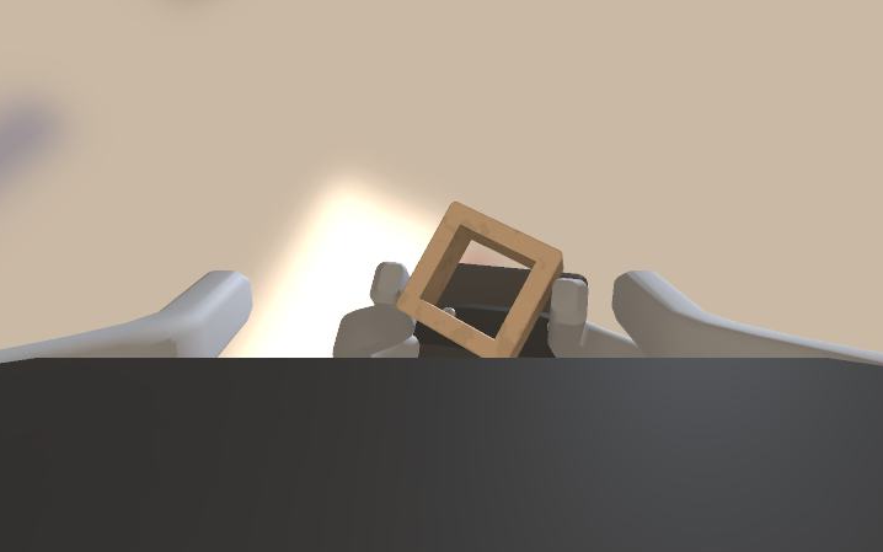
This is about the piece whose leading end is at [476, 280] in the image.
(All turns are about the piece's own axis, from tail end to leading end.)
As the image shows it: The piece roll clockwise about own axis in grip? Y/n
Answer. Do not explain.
yes
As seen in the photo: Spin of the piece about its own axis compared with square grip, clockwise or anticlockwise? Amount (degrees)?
clockwise, 22°
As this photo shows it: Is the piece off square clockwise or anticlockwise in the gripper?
clockwise
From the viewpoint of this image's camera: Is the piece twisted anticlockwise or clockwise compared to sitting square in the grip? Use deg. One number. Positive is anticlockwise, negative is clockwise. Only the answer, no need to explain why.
-22
